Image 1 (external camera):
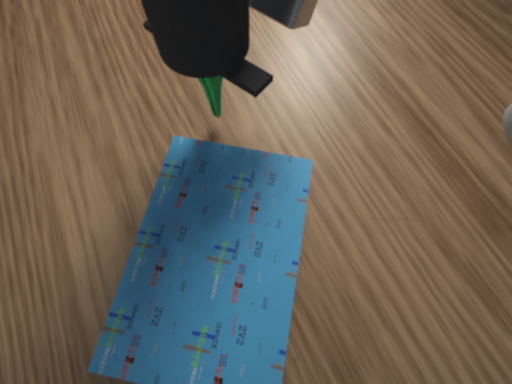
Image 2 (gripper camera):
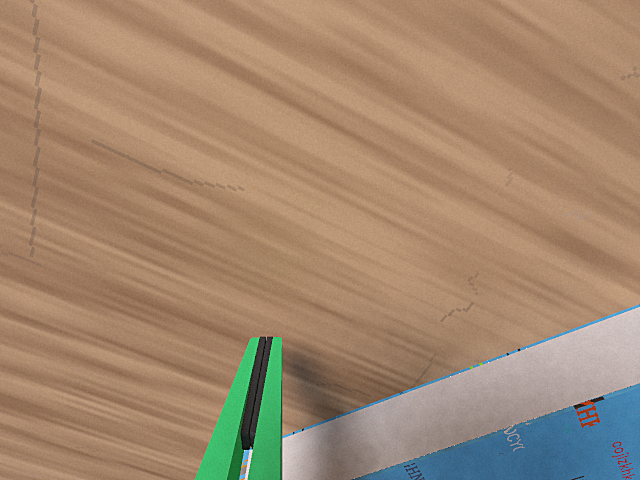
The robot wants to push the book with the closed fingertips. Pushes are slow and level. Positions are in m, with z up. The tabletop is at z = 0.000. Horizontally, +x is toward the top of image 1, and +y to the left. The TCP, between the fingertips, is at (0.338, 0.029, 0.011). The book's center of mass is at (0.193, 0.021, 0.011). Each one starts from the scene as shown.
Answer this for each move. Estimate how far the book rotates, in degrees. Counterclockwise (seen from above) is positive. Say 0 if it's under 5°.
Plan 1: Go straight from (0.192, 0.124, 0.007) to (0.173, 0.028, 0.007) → 17
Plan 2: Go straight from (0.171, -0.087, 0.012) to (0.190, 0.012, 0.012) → 0
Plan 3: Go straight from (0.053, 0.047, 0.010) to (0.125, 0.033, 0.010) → 0
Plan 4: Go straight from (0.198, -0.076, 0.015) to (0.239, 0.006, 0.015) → 28
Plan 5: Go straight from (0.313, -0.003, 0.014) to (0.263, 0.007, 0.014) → 0
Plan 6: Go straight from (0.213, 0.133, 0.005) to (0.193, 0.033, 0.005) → 0
